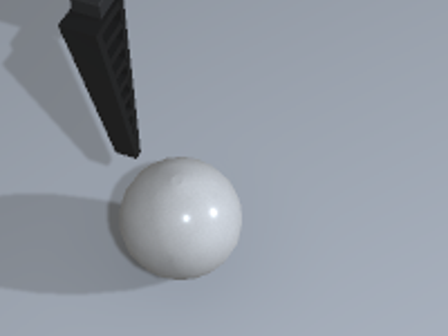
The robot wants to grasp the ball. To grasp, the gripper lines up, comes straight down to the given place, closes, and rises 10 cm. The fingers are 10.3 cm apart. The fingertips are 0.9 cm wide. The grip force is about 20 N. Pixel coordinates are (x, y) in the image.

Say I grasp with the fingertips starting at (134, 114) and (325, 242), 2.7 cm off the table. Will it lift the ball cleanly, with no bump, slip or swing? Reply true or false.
false
